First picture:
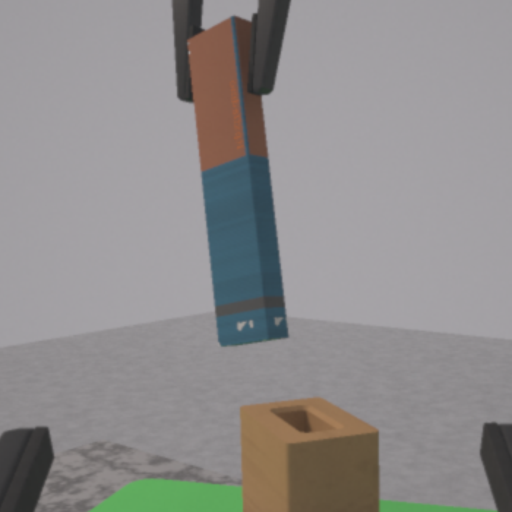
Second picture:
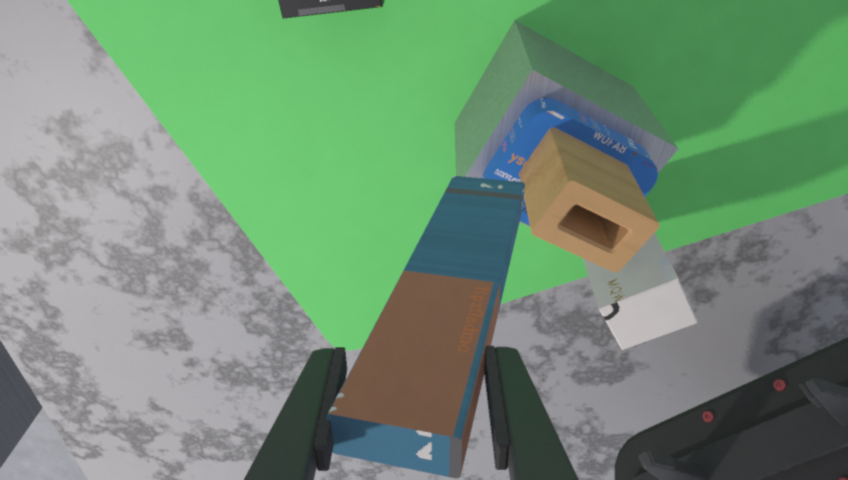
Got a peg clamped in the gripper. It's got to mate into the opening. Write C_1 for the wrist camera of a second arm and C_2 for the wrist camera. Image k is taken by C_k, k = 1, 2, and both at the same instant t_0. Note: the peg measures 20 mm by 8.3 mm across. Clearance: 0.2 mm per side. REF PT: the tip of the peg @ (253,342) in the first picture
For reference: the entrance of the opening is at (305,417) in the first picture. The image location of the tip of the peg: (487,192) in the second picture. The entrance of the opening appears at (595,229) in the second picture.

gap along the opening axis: 11 mm
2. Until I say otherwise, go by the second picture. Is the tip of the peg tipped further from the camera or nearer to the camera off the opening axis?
further
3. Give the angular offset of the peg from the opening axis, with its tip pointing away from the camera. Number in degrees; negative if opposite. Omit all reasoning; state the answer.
9
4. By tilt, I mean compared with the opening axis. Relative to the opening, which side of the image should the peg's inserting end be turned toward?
Left
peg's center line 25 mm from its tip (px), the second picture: (471,235)
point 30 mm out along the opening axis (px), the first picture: (302,288)
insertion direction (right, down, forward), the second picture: [0.03, -0.58, 0.82]
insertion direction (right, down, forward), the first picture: [0.02, 0.99, 0.10]
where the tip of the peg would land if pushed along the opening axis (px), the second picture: (485,173)
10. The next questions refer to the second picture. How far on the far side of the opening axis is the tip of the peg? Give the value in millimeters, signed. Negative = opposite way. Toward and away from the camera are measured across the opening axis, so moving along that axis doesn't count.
-29
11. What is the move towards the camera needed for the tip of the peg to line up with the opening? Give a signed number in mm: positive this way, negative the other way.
-29
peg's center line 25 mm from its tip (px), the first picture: (243,253)
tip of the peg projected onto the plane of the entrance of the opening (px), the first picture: (254,382)
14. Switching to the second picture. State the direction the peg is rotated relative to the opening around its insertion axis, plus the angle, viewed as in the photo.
counterclockwise, 28°
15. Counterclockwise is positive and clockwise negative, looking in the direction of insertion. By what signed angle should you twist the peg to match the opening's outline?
-28°
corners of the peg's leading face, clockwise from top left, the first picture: (217,346), (269,338), (290,337), (238,345)
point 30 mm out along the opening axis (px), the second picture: (618,292)
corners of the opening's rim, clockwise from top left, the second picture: (575,205), (630,231), (613,251), (559,226)
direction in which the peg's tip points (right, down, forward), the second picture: [0.24, -0.47, 0.85]
